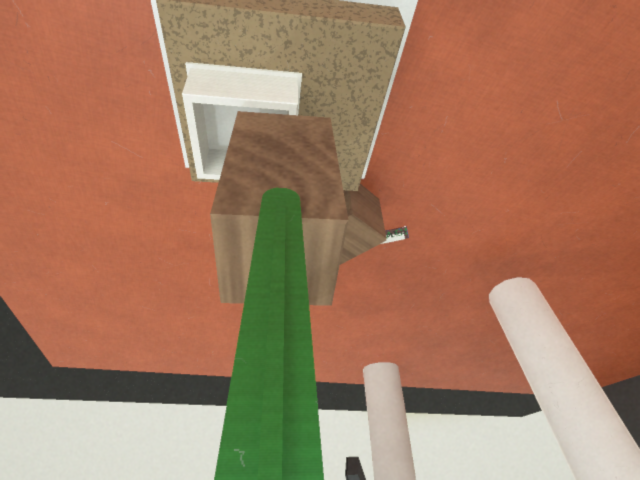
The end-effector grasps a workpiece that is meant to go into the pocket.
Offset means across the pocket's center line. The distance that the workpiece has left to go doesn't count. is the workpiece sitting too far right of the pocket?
yes
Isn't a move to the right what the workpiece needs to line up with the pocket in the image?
No
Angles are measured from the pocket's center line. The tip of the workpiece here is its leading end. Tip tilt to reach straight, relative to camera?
11° toward the camera.
